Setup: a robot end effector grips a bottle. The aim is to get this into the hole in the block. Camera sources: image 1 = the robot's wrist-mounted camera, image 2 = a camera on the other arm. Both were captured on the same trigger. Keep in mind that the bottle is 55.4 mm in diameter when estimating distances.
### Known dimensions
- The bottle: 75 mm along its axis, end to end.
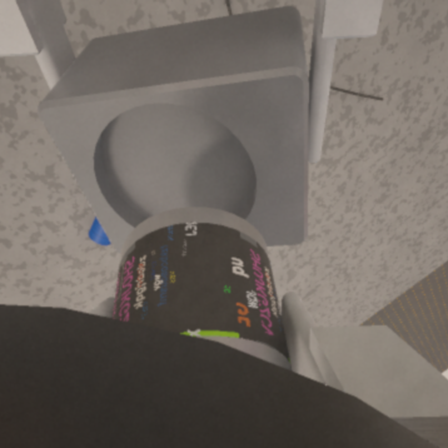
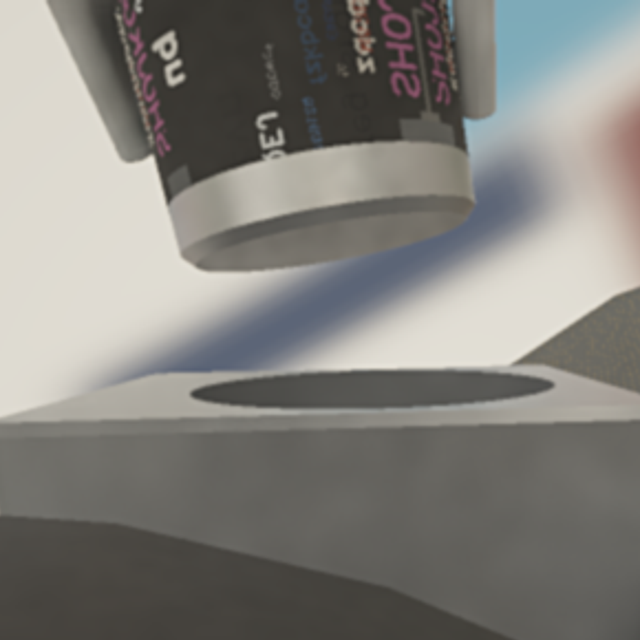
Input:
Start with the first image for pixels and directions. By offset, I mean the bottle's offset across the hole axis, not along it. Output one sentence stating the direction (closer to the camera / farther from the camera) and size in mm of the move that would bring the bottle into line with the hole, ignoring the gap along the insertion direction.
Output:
Move it 12.9 mm closer to the camera.
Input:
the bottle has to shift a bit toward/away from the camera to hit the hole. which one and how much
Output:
toward, 12.9 mm
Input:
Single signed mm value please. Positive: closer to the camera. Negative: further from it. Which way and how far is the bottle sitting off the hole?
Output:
-12.9
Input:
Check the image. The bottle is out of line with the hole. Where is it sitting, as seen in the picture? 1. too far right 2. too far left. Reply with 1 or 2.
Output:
1
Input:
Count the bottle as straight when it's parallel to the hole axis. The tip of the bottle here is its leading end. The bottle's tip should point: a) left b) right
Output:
b
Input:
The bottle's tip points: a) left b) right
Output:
a
